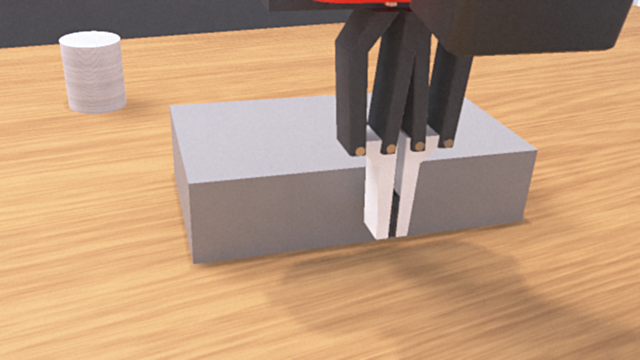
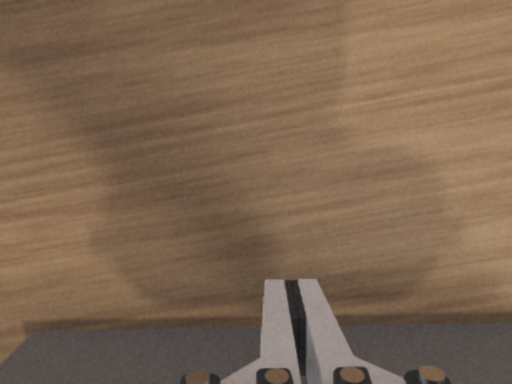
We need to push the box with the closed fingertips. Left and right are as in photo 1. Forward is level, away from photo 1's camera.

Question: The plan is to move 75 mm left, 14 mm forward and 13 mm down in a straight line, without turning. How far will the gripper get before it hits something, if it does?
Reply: About 24 mm
